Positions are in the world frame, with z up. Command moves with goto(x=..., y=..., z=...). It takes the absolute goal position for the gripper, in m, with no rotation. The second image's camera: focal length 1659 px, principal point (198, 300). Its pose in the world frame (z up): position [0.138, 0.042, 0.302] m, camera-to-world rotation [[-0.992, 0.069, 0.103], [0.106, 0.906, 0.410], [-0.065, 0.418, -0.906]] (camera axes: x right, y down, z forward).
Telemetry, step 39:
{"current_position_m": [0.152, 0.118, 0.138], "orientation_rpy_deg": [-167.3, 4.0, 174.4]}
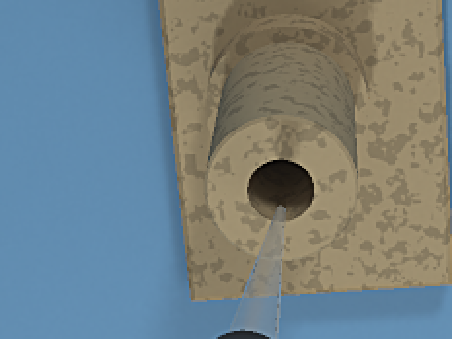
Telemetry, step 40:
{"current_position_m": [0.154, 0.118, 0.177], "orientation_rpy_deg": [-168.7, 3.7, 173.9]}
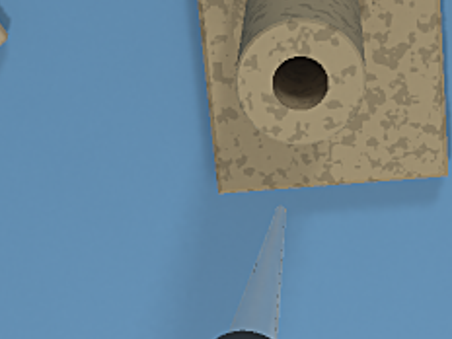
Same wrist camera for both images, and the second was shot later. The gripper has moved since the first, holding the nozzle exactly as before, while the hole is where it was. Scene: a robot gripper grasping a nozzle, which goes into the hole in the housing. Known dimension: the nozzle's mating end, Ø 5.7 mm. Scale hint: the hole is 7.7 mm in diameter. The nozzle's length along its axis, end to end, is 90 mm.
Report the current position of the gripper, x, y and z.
[0.154, 0.118, 0.177]
